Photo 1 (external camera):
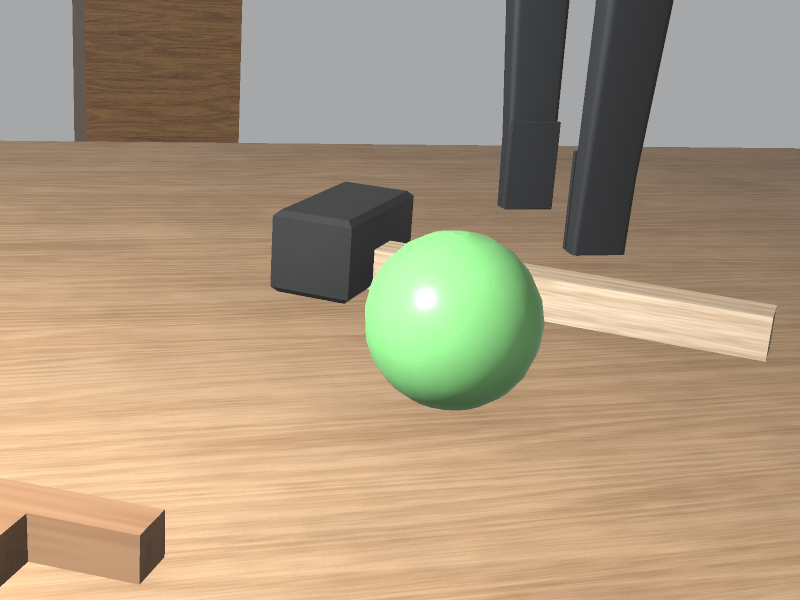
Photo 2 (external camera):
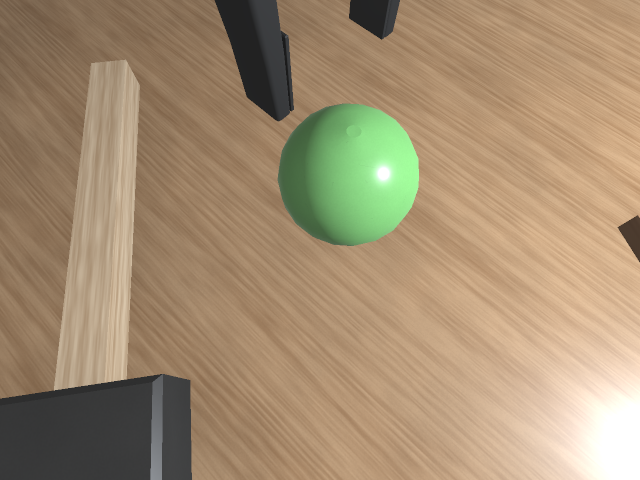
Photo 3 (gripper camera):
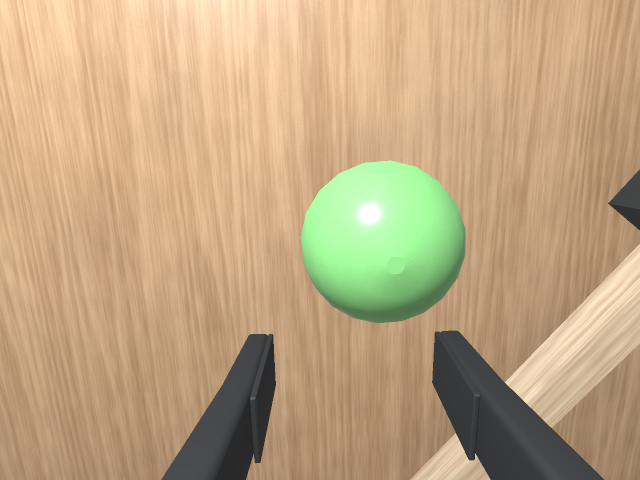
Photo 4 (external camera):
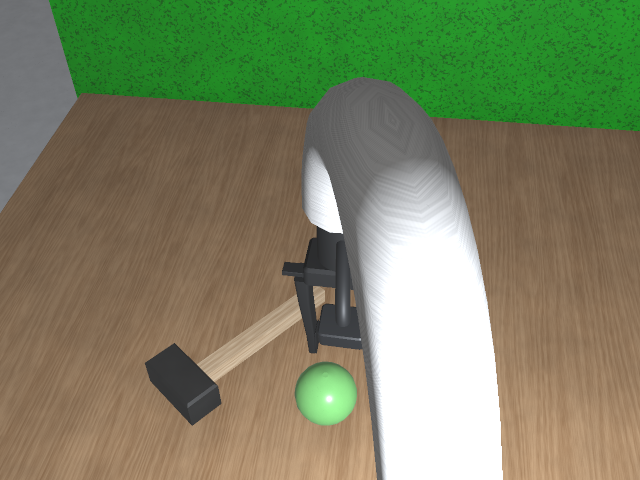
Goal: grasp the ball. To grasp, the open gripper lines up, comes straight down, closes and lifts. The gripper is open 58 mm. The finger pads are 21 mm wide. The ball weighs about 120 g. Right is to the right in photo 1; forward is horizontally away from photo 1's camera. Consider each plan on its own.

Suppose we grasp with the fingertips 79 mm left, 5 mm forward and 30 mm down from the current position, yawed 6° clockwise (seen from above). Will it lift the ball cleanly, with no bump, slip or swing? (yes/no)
no

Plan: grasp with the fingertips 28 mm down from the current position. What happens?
A finger hits the ball on the way in.
